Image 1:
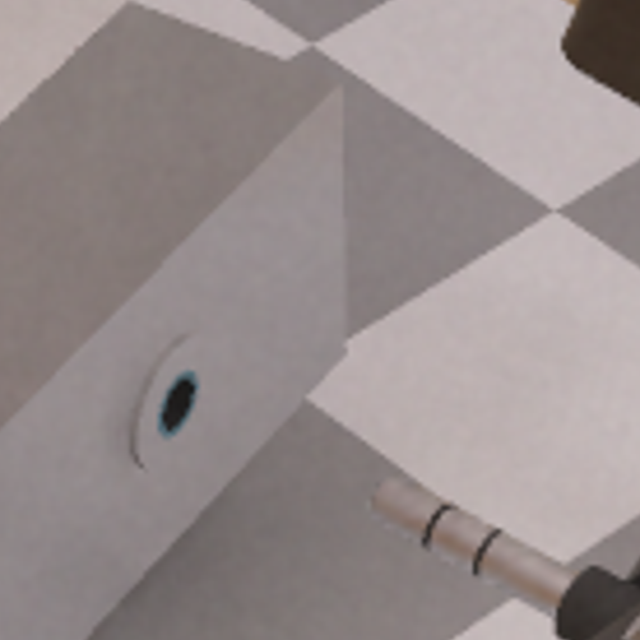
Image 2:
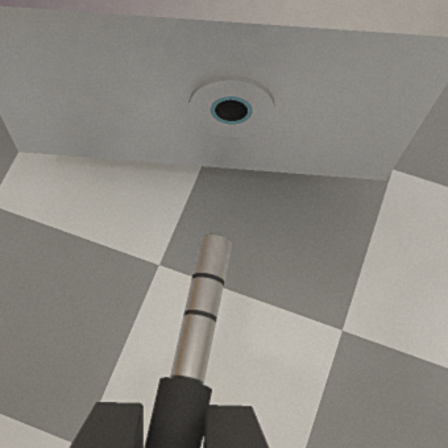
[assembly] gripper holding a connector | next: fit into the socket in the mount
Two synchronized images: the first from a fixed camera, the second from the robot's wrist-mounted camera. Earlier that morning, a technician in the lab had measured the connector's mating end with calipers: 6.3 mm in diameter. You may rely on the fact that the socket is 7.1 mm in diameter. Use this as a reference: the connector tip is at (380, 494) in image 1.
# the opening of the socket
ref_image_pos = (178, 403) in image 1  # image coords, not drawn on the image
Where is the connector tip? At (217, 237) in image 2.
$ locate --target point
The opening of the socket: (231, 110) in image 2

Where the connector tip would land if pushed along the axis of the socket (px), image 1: (174, 407)
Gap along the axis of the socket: 30.2 mm
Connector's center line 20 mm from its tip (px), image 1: (511, 566)
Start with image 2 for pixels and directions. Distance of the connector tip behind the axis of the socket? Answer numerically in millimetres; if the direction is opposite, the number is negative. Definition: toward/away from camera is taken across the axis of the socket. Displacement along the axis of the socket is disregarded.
-0.1
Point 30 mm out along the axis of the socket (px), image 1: (382, 490)
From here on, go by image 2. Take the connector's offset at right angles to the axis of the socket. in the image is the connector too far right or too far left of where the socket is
too far left
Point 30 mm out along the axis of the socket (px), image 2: (221, 237)
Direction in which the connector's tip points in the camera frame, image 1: [-0.77, -0.46, 0.44]
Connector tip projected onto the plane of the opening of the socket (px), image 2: (227, 110)
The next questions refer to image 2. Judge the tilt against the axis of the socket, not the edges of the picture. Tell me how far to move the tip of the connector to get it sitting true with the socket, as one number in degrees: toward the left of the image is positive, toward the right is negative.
7°
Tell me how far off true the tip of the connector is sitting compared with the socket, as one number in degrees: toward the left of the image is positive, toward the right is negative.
-7°
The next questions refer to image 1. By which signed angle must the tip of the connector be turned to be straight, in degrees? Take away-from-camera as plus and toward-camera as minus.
-4°
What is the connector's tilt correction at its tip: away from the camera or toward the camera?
The tip needs 4° toward the camera.
